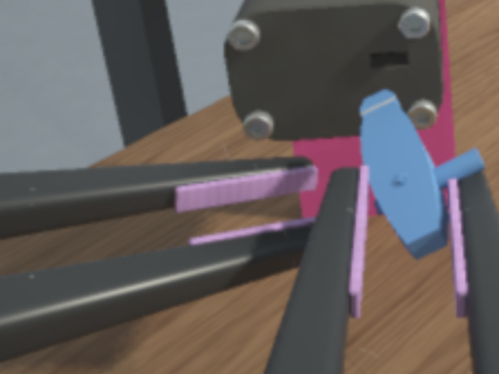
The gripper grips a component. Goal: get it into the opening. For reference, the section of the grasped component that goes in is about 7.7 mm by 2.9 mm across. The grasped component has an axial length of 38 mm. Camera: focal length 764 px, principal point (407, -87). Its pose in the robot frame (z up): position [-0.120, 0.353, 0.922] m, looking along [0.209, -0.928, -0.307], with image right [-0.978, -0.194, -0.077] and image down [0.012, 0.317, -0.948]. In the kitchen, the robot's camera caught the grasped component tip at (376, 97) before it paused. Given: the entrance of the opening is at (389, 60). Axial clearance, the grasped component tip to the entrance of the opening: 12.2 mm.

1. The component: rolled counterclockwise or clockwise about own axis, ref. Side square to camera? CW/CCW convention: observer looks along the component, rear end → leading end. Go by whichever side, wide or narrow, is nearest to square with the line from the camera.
counterclockwise

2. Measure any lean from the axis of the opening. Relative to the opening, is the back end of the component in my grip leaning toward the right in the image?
Yes

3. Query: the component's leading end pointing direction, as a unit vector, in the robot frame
[0.43, -0.89, 0.16]

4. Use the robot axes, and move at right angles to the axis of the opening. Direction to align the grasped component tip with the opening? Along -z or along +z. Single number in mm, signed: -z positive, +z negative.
-1.8

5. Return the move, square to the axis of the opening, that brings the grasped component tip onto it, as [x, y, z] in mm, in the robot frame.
[-2.5, -0.5, 1.8]

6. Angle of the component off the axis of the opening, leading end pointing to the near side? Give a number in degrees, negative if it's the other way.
8

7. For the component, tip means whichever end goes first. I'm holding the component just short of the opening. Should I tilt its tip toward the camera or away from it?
Away from the camera.

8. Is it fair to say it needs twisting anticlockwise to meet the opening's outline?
No

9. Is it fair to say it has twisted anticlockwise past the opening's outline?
Yes

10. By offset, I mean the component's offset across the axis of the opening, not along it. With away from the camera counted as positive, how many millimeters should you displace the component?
-2.1 mm

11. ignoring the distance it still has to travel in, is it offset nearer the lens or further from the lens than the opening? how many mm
further from the lens, 2.1 mm

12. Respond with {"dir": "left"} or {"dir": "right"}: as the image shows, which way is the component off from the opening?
{"dir": "left"}

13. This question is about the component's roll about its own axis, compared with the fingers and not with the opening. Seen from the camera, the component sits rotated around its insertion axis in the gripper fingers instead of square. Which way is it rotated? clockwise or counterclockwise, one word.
counterclockwise

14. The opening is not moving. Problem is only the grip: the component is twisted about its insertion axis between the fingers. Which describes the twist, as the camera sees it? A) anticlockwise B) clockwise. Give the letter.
A
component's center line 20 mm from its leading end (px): (400, 166)
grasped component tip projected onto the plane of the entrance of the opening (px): (378, 68)
